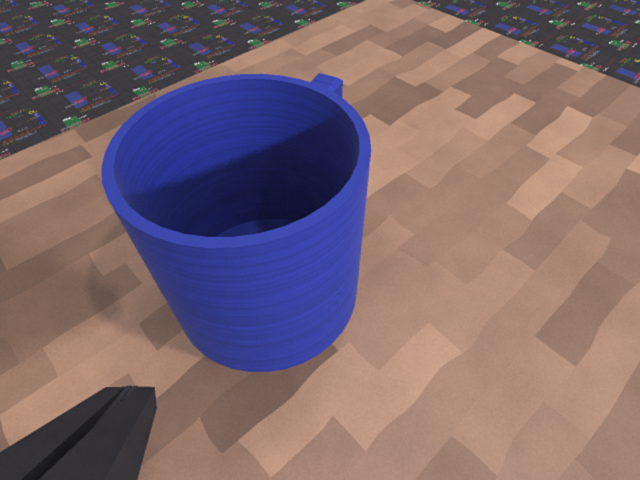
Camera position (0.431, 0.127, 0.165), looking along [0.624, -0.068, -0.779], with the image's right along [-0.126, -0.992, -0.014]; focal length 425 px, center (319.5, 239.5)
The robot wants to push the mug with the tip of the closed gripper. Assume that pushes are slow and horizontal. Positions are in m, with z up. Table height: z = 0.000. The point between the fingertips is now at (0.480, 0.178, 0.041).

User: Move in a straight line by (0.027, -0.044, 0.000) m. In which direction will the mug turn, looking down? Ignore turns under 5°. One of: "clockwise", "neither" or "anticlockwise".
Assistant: anticlockwise

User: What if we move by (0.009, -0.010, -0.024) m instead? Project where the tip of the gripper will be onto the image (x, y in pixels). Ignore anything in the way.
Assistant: (190, 389)

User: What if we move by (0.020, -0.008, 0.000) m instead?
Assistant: (169, 329)
